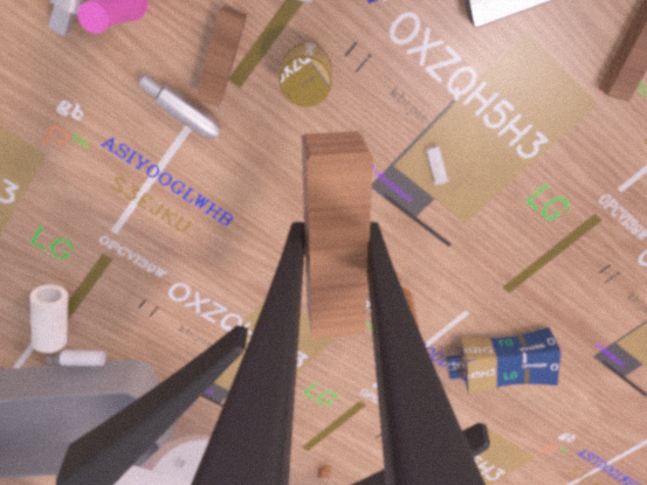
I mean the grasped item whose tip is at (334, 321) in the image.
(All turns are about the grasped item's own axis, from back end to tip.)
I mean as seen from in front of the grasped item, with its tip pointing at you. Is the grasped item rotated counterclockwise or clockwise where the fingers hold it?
Clockwise

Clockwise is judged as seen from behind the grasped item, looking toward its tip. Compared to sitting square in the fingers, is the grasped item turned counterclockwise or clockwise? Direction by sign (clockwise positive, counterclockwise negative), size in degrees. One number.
-8

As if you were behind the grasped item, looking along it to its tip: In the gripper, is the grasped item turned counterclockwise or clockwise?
Counterclockwise

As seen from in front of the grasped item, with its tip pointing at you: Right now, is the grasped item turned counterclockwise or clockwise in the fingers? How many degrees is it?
Clockwise, 8°

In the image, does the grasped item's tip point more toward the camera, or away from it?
Away
